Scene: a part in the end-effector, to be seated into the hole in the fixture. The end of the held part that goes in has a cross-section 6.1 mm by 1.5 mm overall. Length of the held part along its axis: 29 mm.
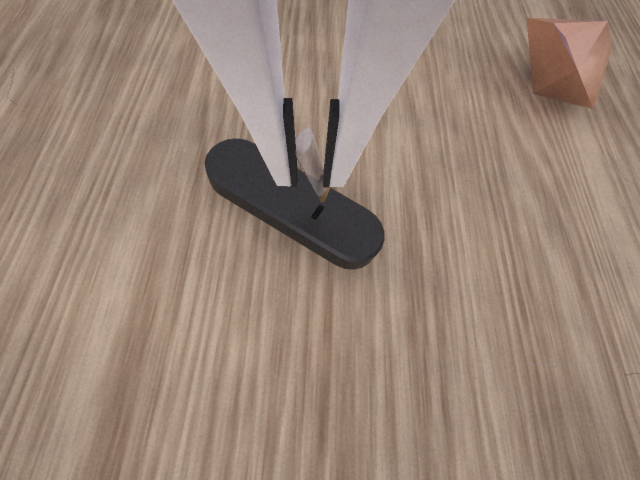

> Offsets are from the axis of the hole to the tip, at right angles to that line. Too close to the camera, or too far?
Too far.
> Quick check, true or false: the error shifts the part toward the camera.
False
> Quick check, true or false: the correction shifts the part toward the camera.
True
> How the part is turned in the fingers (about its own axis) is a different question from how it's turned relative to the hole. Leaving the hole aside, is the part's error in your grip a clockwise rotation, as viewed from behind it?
Yes
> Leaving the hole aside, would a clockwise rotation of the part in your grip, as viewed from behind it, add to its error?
Yes
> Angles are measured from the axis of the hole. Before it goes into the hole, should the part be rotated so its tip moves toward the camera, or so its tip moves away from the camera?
It should be rotated so its tip moves toward the camera.
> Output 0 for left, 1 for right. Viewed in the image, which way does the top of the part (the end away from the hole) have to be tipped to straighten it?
1
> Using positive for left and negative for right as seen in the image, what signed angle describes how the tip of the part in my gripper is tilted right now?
-20°
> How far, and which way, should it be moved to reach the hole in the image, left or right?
1.0 mm left
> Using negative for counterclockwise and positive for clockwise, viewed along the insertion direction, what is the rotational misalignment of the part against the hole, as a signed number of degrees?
-10°
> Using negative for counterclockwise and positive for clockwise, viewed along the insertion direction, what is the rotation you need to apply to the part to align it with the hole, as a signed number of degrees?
+10°
